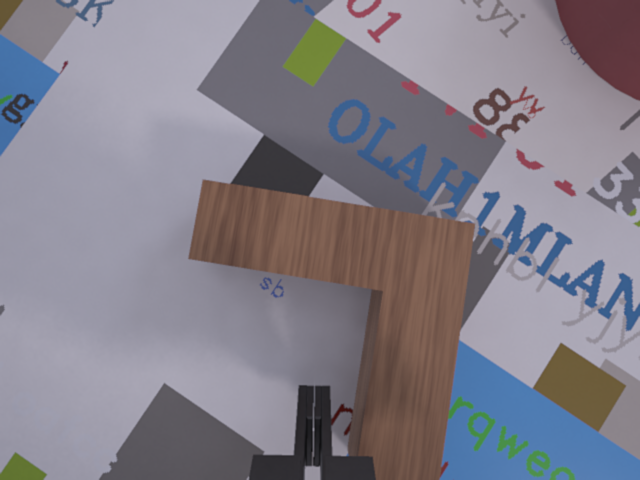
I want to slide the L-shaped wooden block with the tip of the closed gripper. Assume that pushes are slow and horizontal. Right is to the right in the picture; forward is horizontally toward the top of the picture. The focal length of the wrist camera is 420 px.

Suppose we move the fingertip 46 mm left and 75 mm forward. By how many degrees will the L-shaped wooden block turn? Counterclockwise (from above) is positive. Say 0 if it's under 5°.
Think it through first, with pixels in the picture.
The push goes from (313, 408) to (186, 198).
In the picture, it goes mostly up.
The center of mass is at (359, 298).
The push's line passes left of the center of mass.
Pushing up, left of the center of mass, turns it clockwise.
Answer: -18

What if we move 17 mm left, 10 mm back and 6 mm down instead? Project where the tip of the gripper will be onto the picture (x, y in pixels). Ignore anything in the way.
(267, 432)

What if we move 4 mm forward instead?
(313, 396)
